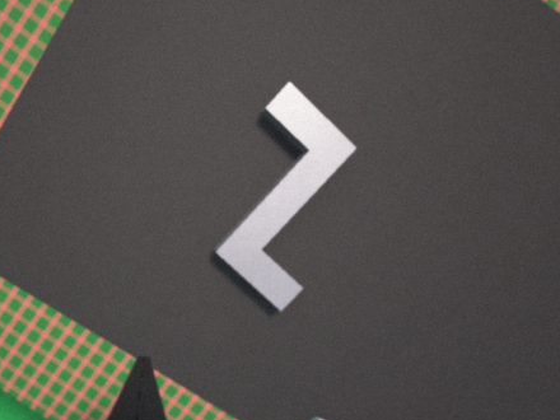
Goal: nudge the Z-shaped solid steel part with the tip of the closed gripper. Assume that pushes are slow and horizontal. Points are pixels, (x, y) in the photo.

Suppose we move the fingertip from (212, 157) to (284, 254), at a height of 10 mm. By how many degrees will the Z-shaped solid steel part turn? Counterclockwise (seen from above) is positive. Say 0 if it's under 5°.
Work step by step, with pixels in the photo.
In the photo, it goes mostly down.
The center of mass is at (282, 200).
The push's line passes left of the center of mass.
Pushing down, left of the center of mass, turns it counterclockwise.
Answer: 29
